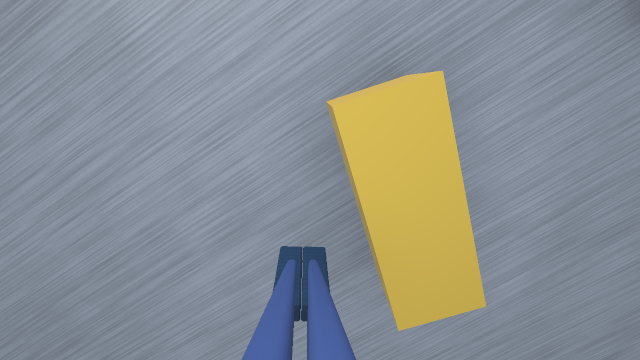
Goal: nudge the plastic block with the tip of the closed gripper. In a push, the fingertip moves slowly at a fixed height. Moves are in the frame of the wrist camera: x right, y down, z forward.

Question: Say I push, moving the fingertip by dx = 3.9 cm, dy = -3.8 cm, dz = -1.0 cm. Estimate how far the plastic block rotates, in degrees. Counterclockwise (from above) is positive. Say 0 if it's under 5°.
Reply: -22
